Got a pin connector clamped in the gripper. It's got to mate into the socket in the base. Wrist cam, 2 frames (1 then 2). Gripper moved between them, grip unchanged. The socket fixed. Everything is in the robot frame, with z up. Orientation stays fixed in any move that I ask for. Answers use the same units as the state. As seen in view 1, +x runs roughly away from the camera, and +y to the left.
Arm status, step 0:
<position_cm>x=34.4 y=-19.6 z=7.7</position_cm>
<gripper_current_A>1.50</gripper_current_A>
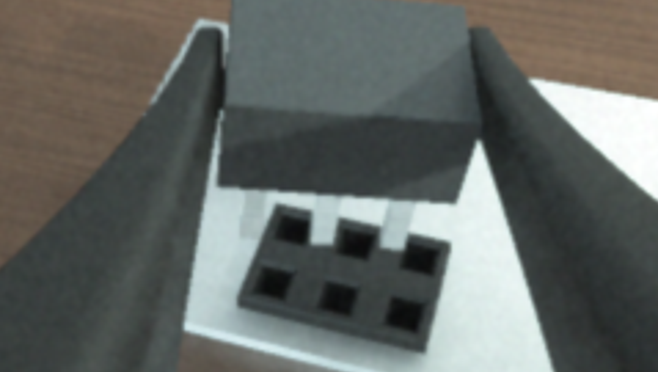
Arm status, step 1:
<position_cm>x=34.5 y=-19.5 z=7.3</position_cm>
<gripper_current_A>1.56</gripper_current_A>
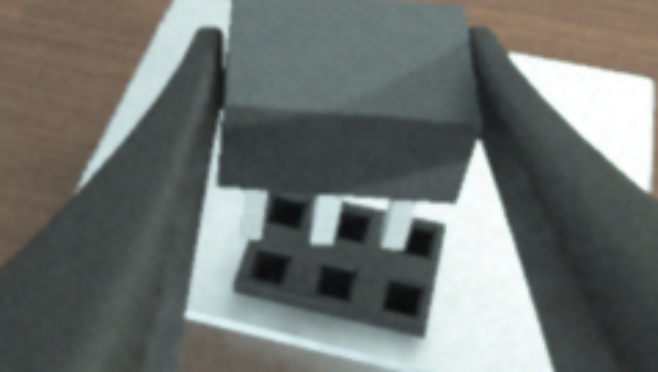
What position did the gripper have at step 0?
x=34.4 y=-19.6 z=7.7
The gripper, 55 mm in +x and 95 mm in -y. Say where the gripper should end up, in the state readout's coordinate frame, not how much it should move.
x=40.0 y=-29.0 z=7.3
